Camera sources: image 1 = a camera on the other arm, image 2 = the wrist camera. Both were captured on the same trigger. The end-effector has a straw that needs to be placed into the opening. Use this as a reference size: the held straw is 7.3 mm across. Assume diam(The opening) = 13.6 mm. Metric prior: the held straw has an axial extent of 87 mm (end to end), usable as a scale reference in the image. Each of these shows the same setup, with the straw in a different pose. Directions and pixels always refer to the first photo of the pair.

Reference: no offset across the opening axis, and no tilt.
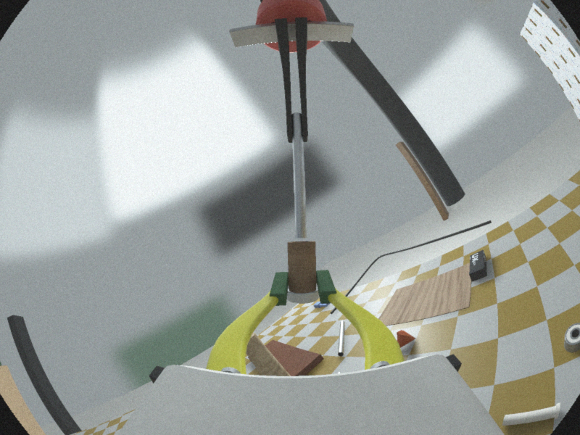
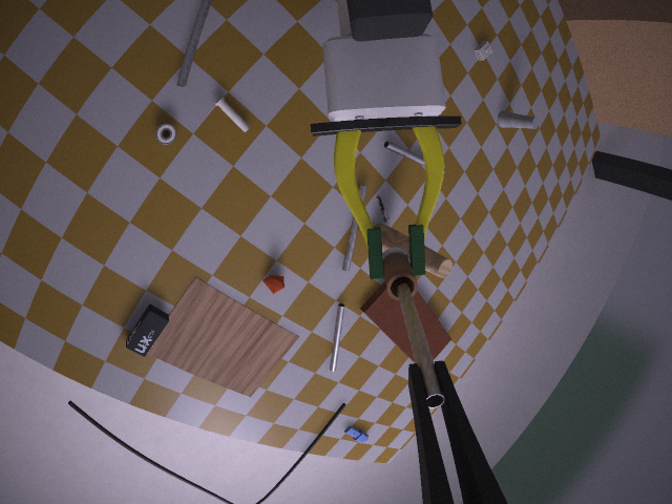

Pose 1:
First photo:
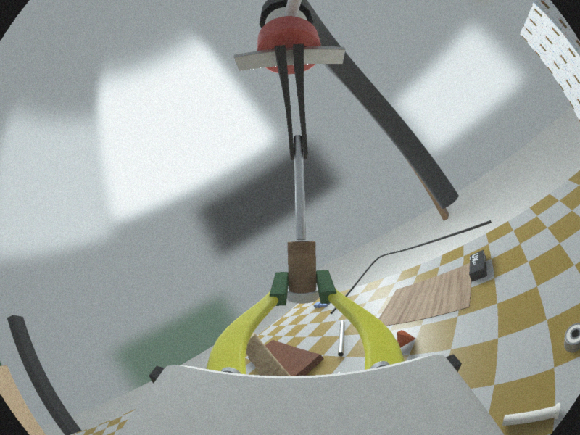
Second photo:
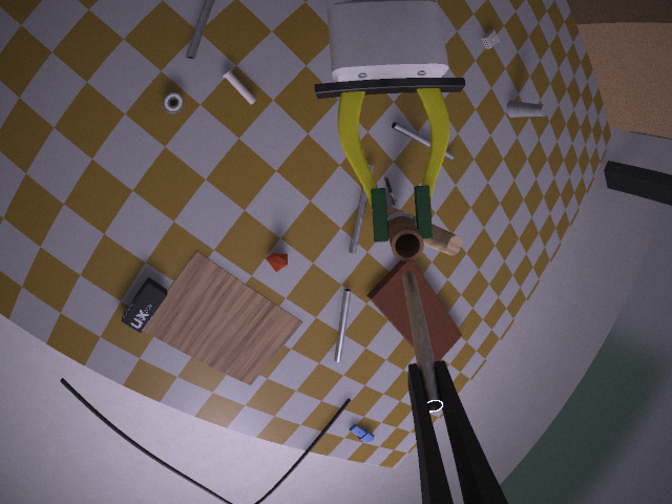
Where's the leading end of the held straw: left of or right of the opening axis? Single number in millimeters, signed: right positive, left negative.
-0.2
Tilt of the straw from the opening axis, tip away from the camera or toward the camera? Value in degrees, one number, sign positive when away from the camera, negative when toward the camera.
-10
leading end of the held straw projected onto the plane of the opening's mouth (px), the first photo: x=301, y=240

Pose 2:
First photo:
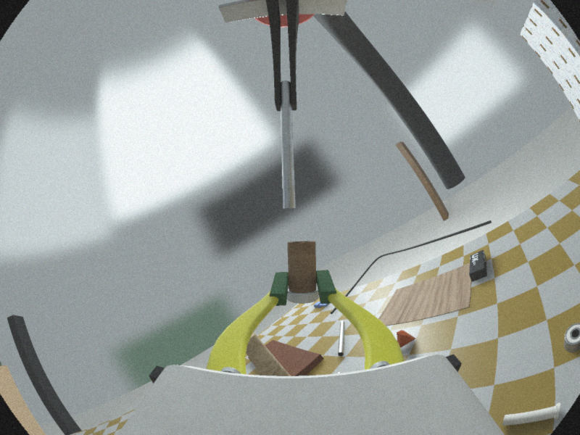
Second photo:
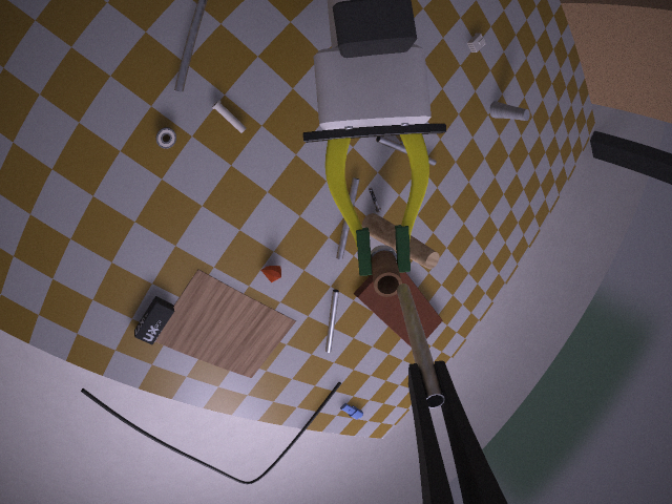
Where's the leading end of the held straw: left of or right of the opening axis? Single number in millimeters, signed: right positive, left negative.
-6.8
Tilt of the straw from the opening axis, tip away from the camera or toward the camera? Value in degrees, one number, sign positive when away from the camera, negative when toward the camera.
4
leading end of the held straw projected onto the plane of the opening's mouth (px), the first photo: x=290, y=242

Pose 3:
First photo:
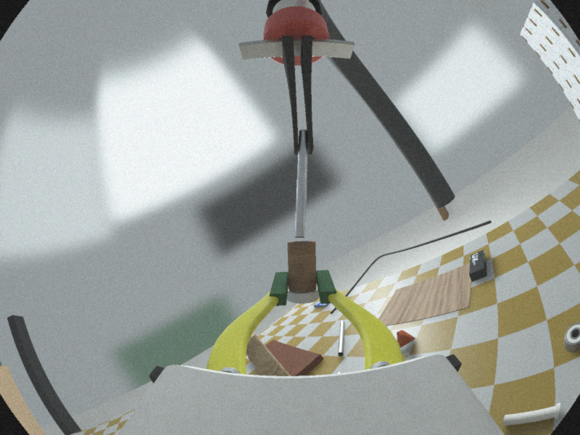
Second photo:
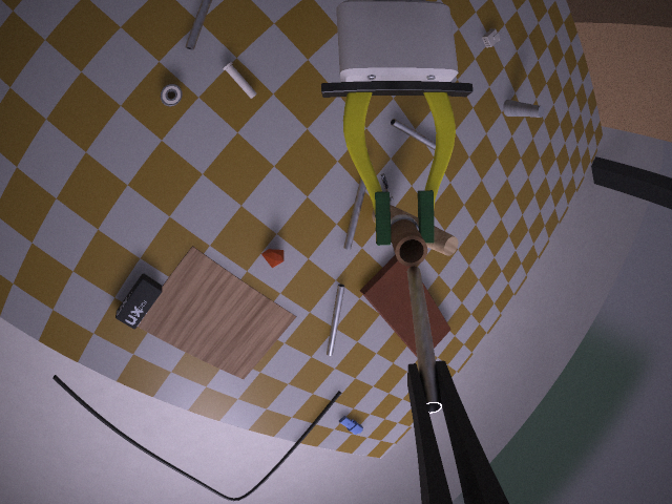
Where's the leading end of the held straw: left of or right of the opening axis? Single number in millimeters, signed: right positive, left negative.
-1.0
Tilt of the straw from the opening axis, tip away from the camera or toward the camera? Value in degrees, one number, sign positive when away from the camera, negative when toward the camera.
-10
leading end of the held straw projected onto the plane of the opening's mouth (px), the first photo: x=299, y=241

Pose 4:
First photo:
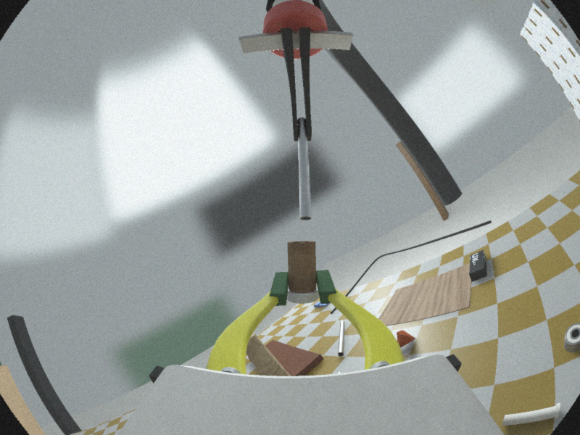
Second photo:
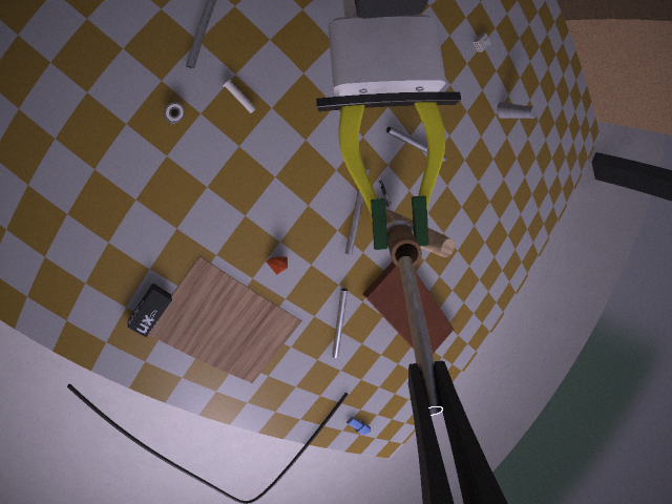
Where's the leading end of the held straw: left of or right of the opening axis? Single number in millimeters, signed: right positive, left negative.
3.1
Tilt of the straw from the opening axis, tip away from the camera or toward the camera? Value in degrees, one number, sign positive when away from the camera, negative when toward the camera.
-17
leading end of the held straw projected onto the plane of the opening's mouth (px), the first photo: x=306, y=241
